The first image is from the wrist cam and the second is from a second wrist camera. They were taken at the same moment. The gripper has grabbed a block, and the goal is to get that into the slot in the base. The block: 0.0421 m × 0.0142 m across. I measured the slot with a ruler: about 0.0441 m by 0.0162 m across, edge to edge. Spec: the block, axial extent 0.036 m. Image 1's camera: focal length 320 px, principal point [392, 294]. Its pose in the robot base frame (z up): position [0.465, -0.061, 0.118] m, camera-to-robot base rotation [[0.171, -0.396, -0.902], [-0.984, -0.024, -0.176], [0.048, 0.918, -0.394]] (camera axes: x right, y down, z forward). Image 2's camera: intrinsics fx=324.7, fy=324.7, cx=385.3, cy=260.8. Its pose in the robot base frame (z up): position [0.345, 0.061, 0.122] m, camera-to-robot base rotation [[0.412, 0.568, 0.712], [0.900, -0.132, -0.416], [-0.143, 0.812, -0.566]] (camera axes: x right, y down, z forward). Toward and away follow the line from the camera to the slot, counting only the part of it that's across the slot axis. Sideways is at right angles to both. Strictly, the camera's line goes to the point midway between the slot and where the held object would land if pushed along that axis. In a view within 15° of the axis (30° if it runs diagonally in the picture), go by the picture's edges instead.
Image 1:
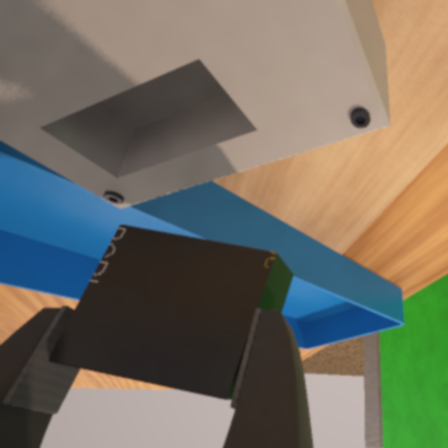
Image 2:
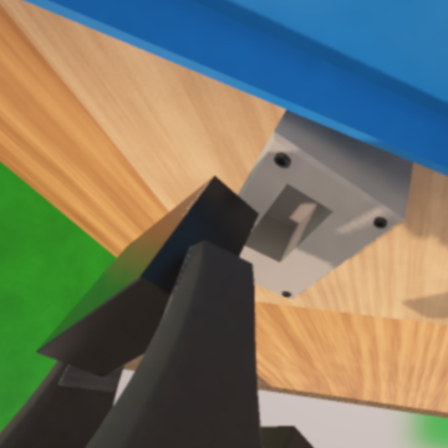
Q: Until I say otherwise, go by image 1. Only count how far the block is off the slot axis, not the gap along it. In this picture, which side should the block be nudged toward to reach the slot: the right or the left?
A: It should be nudged toward the left.

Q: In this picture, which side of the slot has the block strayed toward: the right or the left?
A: It has strayed toward the right.

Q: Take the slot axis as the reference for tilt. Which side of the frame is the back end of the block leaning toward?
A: Left

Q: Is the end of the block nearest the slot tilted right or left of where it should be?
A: right

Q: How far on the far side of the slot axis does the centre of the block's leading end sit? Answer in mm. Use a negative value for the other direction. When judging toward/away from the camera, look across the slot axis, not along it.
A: 16.0

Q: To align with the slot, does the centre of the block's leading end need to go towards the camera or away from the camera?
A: towards

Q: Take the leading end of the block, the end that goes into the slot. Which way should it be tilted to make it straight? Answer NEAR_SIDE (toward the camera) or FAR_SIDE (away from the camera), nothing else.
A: FAR_SIDE

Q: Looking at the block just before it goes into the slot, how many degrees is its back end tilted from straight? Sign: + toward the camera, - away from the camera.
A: -12°

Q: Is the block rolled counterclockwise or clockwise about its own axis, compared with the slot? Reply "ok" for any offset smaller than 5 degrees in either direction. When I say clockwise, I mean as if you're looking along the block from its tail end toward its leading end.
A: clockwise

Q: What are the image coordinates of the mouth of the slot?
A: [150, 129]

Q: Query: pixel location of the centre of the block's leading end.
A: [212, 249]

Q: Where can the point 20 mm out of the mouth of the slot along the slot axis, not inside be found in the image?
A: [126, 199]

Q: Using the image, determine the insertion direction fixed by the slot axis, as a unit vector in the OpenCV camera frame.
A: [-0.05, -0.92, 0.39]

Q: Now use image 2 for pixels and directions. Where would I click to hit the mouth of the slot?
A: [283, 229]

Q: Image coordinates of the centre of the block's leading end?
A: [190, 230]

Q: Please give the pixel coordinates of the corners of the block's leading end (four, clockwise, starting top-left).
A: [126, 246], [215, 174], [259, 213], [170, 273]

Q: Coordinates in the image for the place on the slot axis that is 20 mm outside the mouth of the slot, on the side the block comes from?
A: [263, 276]

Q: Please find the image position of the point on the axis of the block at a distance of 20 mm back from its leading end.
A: [155, 281]

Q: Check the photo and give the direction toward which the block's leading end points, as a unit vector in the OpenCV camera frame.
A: [-0.01, -0.69, 0.72]

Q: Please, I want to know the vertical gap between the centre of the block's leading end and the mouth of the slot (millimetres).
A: 17.4

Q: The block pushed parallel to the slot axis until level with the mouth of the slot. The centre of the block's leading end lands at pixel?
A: [216, 188]

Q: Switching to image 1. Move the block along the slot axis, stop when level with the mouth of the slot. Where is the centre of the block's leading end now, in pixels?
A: [222, 198]

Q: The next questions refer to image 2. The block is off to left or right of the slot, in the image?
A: Left

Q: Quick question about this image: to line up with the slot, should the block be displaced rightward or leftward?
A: It should be displaced rightward.
